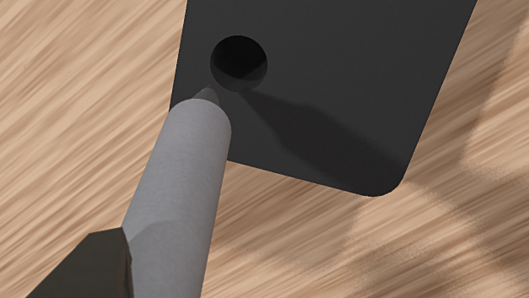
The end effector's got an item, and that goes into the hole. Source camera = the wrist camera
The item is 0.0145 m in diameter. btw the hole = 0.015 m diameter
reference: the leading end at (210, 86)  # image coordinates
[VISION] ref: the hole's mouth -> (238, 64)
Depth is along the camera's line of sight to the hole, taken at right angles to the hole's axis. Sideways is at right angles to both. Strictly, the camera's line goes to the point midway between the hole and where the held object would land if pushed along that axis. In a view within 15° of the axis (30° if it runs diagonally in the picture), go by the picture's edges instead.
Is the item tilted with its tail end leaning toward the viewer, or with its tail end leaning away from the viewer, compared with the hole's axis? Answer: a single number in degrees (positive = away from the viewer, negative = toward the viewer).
-2
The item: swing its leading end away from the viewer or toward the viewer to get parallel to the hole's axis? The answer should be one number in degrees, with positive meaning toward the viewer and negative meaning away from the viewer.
2
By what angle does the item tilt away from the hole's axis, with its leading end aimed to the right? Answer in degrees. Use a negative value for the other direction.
-4
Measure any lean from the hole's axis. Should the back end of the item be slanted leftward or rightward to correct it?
It should be slanted leftward.
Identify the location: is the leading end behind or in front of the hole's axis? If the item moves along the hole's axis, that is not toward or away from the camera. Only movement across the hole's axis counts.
behind
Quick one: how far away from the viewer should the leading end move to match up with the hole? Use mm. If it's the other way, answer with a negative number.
-5
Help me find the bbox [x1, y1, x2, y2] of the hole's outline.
[209, 35, 267, 92]
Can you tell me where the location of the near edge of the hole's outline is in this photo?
(251, 38)
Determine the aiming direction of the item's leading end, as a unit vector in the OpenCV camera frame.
[0.12, -0.53, 0.84]
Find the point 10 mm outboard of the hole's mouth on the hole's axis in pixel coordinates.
(232, 77)
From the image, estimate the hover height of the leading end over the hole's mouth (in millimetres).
10 mm
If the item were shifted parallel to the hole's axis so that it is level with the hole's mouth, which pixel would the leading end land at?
(217, 73)
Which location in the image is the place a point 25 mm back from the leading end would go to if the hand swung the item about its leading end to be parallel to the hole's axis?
(189, 127)
